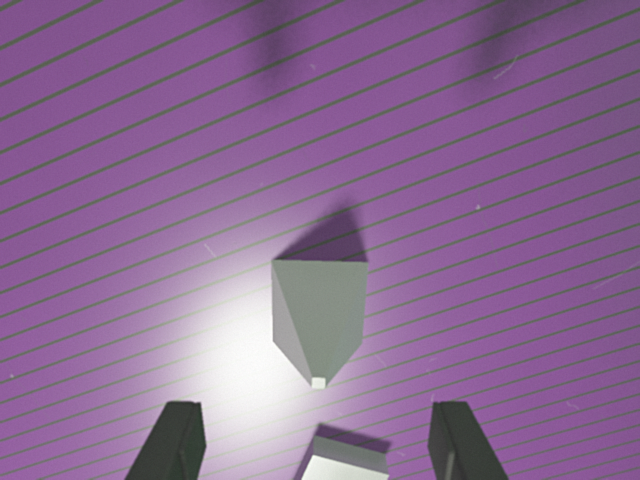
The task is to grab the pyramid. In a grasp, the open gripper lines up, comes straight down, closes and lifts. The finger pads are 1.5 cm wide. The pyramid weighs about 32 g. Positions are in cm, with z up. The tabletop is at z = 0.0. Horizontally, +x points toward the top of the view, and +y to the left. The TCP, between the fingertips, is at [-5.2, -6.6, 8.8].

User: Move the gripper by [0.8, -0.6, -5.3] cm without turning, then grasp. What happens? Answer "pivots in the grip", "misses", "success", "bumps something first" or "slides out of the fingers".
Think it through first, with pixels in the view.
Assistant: Open fingertips: [254, 295] and [415, 295]
Their height above the table: 3.5 cm
Way in: clear.
Between the pads: nothing. They close 0.8 cm to the side of it.
Answer: misses
